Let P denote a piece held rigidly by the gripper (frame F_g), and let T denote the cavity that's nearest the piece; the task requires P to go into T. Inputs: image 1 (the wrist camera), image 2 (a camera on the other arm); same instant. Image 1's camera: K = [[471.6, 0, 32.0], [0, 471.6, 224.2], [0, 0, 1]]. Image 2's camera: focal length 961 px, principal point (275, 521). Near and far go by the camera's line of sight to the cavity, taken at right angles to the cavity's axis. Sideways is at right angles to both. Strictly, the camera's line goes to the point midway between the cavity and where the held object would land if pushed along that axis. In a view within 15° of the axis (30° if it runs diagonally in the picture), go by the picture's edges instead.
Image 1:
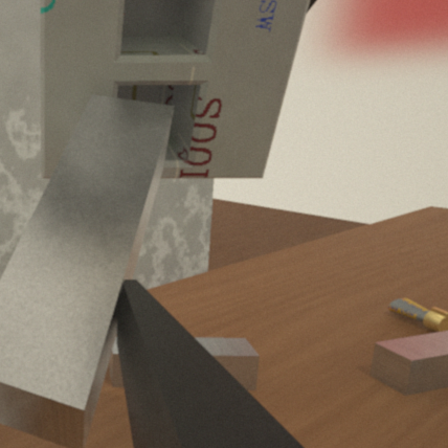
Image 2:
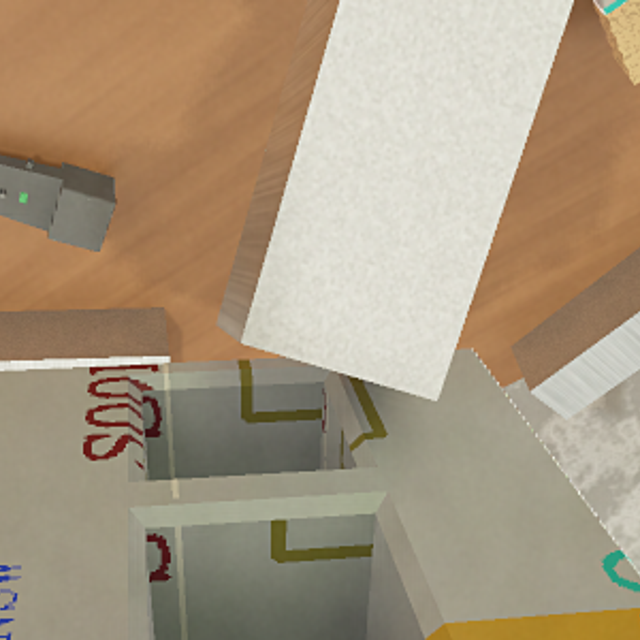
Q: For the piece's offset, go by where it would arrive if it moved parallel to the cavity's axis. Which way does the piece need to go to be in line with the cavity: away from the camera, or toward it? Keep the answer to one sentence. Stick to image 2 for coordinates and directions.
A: It needs to go toward the camera.
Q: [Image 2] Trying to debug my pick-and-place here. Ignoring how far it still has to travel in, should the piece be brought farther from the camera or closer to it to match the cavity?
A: Closer
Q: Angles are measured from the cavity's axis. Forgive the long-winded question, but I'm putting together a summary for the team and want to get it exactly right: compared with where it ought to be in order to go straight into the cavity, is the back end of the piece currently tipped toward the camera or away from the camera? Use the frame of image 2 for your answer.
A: Away
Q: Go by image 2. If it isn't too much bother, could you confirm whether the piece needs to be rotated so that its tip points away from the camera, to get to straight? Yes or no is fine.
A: Yes
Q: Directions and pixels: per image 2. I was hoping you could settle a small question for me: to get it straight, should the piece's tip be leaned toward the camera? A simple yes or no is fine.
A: No
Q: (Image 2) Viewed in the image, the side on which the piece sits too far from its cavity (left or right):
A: Right
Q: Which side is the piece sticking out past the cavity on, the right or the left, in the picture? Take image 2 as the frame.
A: right
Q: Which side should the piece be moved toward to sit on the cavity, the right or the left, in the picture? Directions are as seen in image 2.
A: left
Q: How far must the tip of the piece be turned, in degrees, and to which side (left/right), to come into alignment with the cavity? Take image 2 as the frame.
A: 16 degrees, right
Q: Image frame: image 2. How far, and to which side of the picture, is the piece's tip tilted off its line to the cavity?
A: 16° to the left
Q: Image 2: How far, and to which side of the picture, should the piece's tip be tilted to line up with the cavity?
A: 16° to the right
